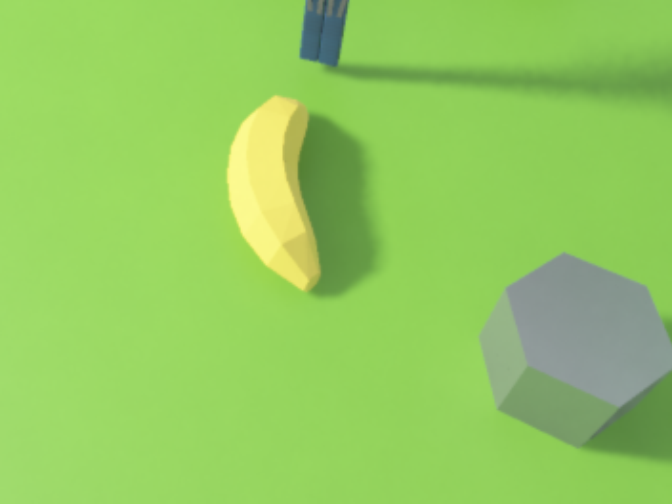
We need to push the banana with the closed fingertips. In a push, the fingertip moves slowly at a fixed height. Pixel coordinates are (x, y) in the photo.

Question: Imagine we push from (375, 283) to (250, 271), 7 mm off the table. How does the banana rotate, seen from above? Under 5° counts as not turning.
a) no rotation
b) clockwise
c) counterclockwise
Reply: b

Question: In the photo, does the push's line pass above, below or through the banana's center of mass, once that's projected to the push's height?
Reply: Below it

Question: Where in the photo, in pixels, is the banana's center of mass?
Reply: (272, 176)

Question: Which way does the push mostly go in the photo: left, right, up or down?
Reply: left
